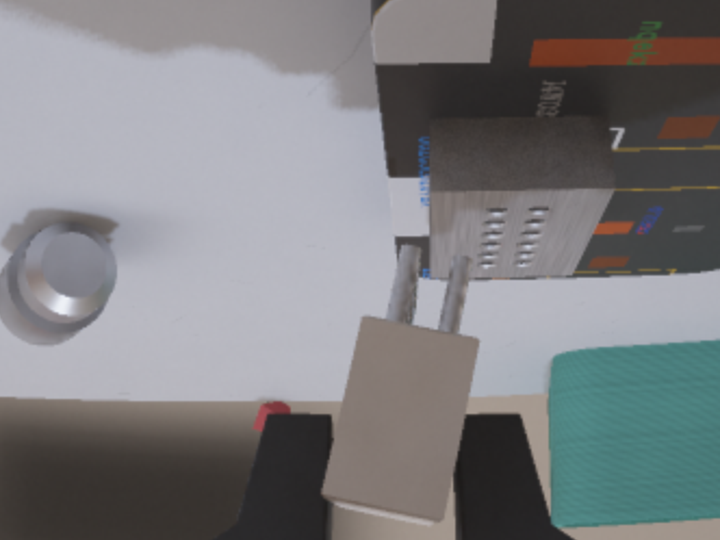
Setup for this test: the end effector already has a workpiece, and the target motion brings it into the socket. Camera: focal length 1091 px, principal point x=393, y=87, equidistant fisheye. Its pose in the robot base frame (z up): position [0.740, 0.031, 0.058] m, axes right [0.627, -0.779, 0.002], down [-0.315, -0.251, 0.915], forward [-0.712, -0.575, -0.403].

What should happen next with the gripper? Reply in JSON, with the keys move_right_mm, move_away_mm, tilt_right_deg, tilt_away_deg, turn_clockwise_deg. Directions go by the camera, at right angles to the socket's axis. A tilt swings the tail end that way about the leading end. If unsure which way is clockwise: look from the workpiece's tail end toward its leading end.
{"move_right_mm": 9.4, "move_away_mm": 23.8, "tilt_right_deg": 12, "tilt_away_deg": 1, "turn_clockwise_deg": -2}
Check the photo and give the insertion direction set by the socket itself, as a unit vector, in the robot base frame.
[0.00, 0.00, -1.00]
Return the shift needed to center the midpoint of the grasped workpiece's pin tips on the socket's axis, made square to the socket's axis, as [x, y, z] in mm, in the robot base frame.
[-10.9, -23.2, 0.0]
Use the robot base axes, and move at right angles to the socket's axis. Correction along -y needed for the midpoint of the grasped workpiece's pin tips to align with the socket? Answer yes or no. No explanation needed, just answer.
yes
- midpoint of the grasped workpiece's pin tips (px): x=432, y=283
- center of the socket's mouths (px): x=510, y=239
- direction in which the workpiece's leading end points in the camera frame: [0.21, -0.90, 0.39]
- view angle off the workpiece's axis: 77°
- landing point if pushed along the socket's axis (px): x=431, y=184
